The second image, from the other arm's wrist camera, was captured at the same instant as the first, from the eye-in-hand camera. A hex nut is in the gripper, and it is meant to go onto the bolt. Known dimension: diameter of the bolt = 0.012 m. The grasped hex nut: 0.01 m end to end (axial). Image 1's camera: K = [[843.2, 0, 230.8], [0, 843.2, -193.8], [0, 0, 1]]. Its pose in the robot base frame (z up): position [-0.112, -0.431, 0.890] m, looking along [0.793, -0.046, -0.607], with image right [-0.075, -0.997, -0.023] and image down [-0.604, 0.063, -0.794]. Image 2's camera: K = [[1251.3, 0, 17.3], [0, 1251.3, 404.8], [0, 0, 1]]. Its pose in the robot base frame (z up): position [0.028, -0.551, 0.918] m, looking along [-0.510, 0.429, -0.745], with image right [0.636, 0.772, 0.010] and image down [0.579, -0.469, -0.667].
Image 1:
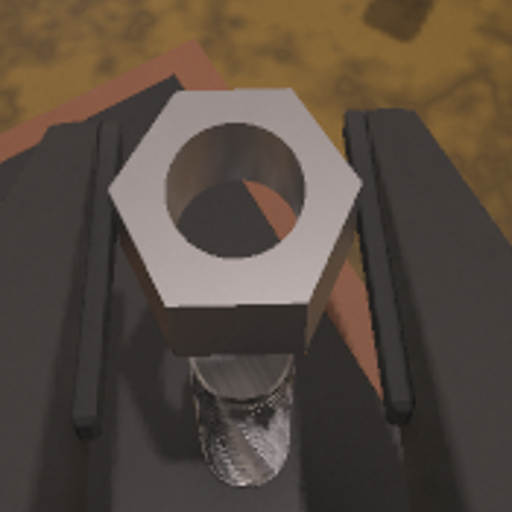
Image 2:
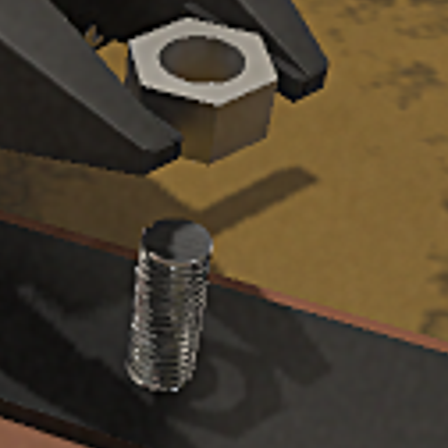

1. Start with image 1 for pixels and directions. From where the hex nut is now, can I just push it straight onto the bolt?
Yes. It's lined up and straight, so guide it straight on.
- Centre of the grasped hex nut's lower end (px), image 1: (237, 242)
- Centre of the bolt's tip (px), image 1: (241, 342)
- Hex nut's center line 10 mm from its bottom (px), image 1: (235, 187)
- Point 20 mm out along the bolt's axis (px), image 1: (238, 257)
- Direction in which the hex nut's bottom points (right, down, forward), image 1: [0.03, 0.79, 0.61]
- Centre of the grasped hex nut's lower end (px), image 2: (193, 120)
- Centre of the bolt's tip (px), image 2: (177, 239)
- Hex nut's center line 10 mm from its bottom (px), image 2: (202, 60)
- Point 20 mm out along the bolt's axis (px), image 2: (191, 137)
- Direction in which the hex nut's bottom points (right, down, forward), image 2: [-0.01, 0.67, 0.74]
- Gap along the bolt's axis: 23.0 mm
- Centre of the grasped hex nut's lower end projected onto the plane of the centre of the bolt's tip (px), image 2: (177, 239)
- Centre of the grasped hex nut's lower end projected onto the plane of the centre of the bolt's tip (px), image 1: (241, 341)
